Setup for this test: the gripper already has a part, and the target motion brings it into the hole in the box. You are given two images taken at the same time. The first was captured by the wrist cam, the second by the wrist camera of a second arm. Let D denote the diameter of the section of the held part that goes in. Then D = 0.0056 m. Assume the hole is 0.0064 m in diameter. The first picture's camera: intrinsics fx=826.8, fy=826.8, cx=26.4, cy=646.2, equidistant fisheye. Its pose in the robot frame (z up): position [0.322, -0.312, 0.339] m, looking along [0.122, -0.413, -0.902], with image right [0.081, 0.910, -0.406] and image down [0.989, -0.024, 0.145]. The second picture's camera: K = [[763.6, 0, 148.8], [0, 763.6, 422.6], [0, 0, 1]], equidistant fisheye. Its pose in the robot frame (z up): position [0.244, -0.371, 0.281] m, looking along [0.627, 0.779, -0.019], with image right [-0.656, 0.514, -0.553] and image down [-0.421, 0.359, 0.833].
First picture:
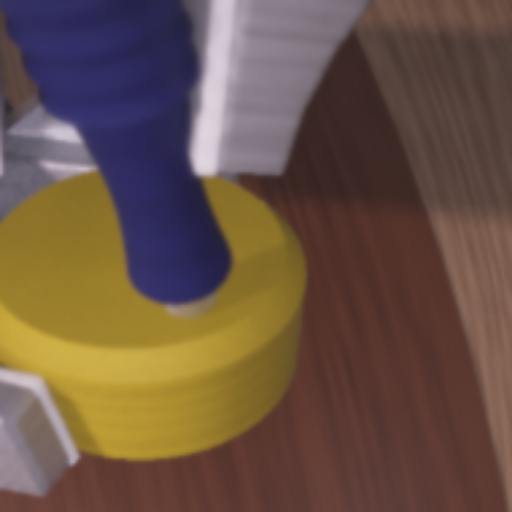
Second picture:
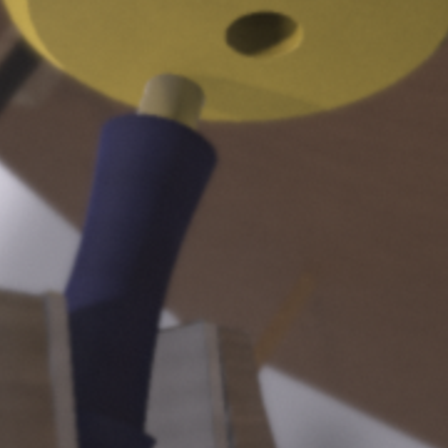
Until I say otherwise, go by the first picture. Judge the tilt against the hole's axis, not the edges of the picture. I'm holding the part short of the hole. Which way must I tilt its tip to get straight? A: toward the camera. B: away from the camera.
A

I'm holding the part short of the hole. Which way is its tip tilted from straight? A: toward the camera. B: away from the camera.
B

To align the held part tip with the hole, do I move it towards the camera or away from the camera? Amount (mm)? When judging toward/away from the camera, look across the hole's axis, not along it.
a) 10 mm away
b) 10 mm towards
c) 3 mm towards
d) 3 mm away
a

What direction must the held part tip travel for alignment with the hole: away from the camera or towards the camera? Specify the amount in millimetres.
away, 10 mm
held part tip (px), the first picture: [189, 297]
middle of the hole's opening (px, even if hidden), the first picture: [167, 244]
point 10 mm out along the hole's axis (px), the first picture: [162, 175]
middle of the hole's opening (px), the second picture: [263, 35]
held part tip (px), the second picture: [176, 90]
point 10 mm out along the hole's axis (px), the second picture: [271, 133]
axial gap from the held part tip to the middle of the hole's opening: 1 mm
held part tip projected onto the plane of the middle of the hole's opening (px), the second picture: [176, 83]
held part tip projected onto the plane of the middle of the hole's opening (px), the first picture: [189, 303]
